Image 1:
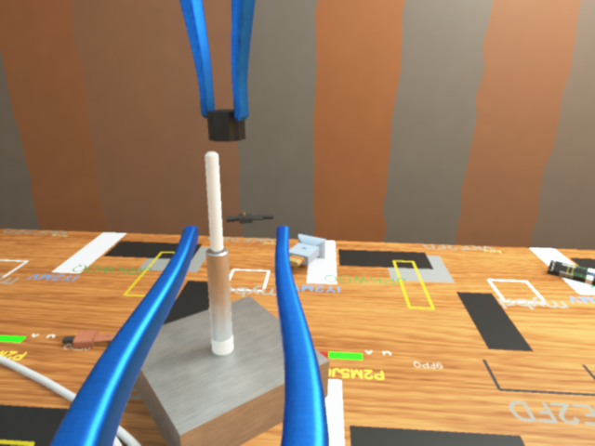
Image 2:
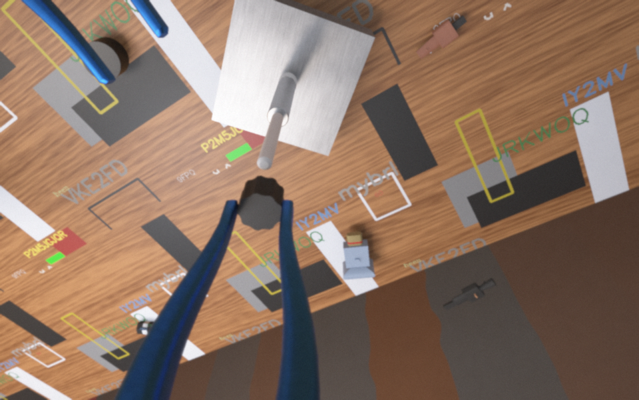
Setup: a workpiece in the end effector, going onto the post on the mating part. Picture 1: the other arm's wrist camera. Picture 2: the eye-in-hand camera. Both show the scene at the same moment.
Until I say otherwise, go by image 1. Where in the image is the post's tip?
(211, 152)

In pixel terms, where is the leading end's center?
(227, 139)

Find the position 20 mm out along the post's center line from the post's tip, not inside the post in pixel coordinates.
(209, 115)

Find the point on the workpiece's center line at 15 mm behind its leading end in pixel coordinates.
(225, 112)

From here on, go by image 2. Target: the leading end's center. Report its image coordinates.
(263, 193)

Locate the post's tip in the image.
(264, 164)

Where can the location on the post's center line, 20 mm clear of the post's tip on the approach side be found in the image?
(257, 187)

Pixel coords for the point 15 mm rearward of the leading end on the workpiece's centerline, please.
(260, 211)

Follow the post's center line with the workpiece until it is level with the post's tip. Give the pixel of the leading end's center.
(265, 187)

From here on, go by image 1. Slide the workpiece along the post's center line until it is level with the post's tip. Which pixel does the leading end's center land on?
(227, 149)

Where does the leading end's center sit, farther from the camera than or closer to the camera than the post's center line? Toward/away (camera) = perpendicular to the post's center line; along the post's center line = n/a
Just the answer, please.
Farther

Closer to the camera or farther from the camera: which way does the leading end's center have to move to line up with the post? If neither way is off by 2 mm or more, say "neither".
Closer
